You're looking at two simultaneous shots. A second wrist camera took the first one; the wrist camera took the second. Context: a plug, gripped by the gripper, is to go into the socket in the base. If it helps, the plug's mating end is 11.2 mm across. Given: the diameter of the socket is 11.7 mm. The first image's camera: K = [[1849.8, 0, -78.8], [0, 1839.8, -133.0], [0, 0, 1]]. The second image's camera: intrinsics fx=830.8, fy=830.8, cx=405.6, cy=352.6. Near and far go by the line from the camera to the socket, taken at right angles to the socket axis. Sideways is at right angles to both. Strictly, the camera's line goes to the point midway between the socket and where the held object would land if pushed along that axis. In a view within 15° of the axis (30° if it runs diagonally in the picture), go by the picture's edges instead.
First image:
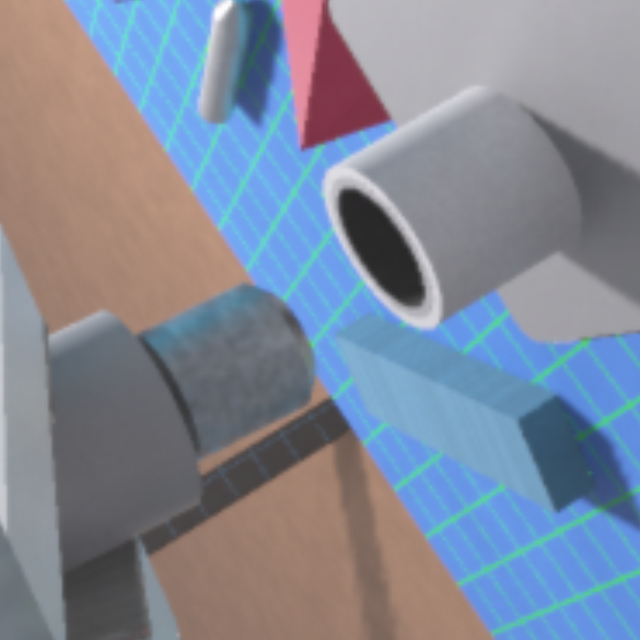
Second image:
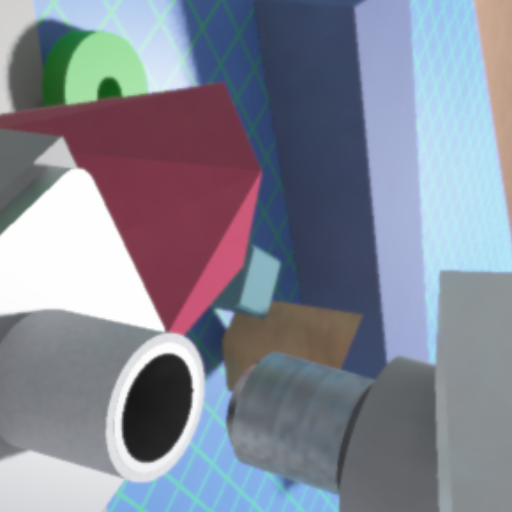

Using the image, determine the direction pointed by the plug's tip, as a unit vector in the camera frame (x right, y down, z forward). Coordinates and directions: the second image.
[-0.92, -0.25, 0.29]
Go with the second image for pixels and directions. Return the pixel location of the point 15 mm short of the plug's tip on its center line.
(389, 447)
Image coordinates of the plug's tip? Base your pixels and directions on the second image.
(248, 403)
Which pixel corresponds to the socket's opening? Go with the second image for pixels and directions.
(159, 407)
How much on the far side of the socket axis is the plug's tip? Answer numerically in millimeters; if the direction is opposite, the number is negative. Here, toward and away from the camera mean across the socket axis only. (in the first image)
1.7
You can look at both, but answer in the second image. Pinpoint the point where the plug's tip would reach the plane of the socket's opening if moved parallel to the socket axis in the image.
(158, 381)
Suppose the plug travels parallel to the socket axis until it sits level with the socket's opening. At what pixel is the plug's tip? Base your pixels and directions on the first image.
(390, 275)
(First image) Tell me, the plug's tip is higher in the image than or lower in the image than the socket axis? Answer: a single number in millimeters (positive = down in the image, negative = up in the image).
2.4
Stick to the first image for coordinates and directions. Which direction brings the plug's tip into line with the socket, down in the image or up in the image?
up
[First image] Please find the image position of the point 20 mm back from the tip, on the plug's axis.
(83, 438)
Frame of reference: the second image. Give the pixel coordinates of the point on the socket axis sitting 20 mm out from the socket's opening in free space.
(333, 452)
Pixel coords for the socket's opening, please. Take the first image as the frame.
(380, 247)
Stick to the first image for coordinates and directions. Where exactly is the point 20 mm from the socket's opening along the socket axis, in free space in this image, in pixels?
(187, 362)
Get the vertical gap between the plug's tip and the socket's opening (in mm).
10.6 mm
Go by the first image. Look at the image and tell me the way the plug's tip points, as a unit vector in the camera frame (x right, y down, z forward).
[0.90, -0.35, 0.26]
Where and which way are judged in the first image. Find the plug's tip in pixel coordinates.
(289, 336)
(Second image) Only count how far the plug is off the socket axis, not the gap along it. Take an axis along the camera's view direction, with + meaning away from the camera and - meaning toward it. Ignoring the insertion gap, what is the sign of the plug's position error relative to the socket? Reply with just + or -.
-
